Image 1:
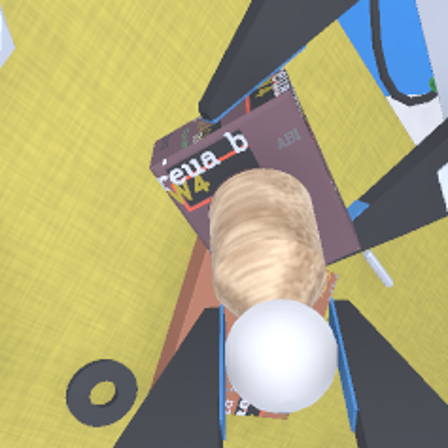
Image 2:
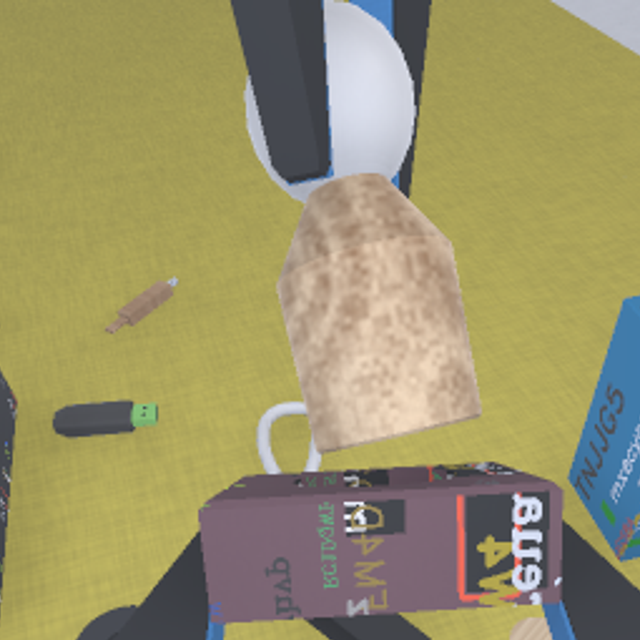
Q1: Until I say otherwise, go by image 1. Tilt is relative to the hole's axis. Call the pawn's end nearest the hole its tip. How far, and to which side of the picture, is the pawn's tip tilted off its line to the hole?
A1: 2° to the left
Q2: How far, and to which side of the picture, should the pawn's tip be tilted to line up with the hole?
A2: 2° to the right
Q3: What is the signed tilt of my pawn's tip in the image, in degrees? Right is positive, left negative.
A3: -2°
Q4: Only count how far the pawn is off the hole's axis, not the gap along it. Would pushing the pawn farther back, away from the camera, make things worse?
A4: No
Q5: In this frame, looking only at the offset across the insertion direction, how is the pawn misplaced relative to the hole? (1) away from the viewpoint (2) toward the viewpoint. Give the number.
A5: 2
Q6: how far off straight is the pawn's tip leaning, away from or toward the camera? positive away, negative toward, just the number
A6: -10°
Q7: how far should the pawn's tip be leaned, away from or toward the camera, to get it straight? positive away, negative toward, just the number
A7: +10°
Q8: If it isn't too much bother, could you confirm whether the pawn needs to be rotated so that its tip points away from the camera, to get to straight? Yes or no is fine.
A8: Yes
